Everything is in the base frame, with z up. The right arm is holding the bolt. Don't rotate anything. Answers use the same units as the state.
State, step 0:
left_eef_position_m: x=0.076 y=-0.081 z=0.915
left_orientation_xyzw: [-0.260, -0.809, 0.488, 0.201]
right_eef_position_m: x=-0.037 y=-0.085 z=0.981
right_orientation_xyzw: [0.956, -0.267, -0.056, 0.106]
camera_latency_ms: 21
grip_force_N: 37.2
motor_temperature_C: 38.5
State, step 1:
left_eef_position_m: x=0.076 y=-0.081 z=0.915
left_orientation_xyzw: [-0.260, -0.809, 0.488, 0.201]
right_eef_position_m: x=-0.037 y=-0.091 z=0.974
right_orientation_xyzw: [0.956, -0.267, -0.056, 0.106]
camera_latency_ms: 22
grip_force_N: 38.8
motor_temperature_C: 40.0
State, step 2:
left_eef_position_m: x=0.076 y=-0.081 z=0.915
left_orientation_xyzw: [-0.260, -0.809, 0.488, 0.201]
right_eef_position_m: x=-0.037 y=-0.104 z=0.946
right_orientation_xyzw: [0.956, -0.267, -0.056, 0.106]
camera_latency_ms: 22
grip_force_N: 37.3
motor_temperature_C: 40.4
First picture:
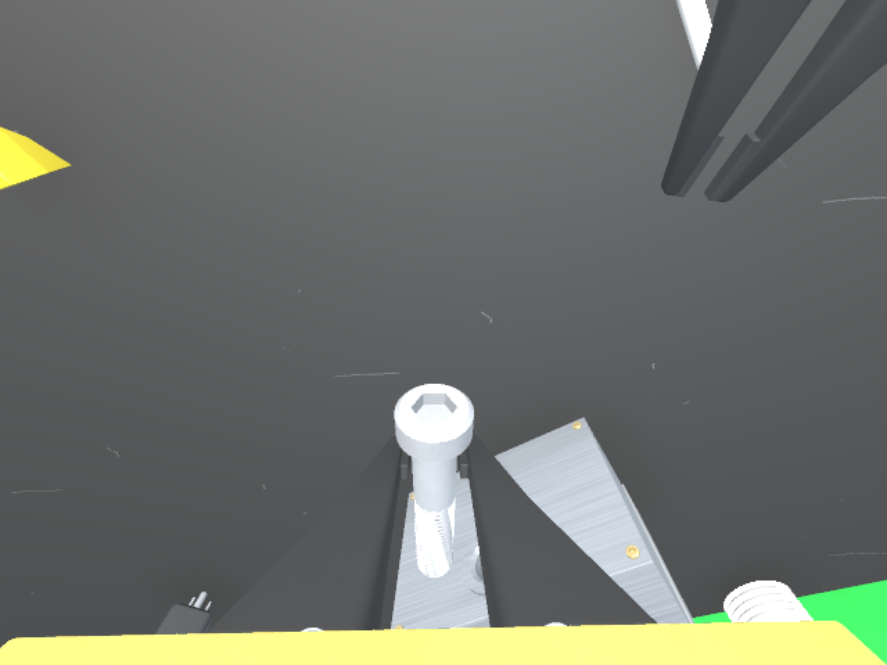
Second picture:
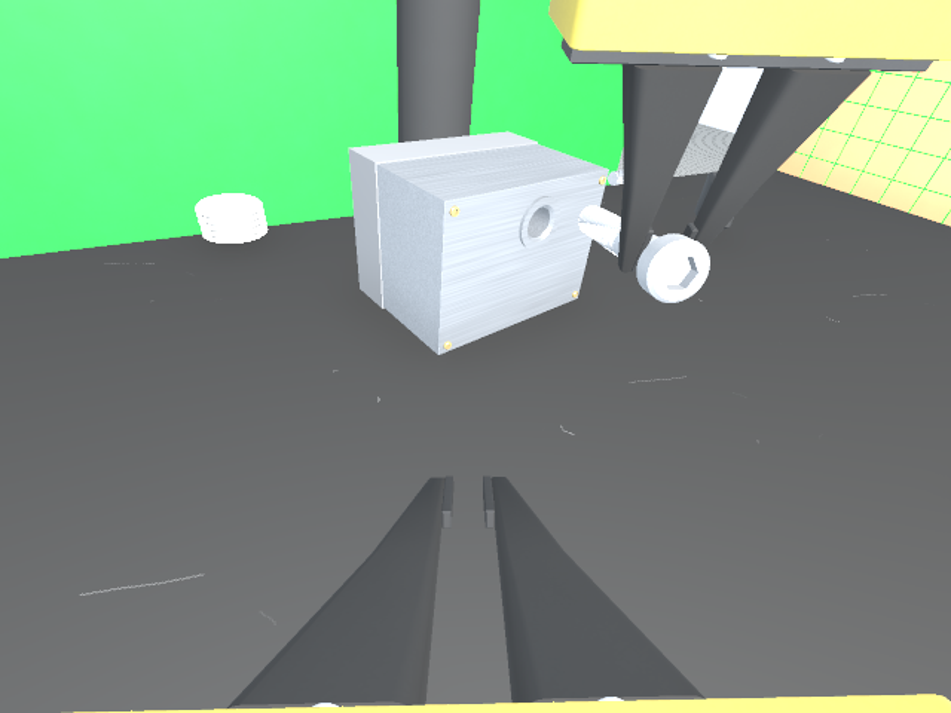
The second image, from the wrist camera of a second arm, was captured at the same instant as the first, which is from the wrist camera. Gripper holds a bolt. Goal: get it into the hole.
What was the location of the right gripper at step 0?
x=-0.037 y=-0.085 z=0.981
